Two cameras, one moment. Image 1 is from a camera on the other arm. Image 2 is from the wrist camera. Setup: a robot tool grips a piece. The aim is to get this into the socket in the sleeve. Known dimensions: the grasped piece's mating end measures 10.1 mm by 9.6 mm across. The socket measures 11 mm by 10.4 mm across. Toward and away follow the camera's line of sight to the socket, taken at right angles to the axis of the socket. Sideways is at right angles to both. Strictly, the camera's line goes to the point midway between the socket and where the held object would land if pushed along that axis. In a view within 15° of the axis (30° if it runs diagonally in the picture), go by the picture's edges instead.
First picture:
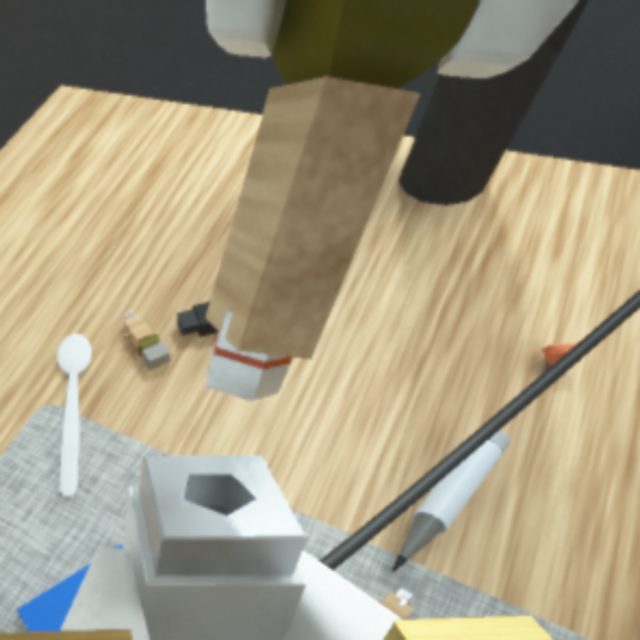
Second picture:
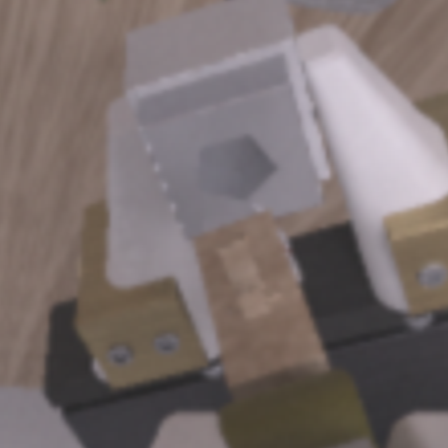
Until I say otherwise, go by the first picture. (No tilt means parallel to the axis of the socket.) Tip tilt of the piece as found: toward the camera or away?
As found, the tip is tilted 6° toward the camera.

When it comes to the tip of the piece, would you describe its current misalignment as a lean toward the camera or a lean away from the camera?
Toward

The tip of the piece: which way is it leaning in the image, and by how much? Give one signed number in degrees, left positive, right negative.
5°

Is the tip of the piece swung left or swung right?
It's swung left.

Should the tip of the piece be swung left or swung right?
It should be swung right.

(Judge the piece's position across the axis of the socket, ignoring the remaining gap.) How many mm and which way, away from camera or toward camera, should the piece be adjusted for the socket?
1.8 mm toward the camera.

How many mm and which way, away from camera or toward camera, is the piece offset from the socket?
1.8 mm away from the camera.

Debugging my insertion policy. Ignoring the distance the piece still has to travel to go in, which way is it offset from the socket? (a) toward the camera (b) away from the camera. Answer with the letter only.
b
